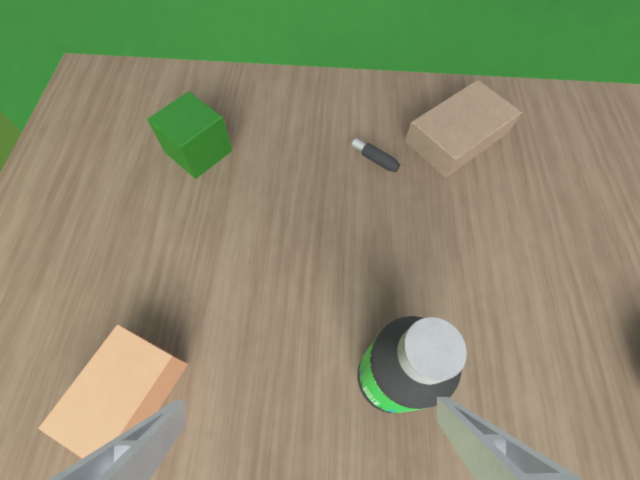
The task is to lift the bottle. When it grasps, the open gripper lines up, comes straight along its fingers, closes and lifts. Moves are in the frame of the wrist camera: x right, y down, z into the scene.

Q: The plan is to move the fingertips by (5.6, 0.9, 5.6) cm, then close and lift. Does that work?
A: No
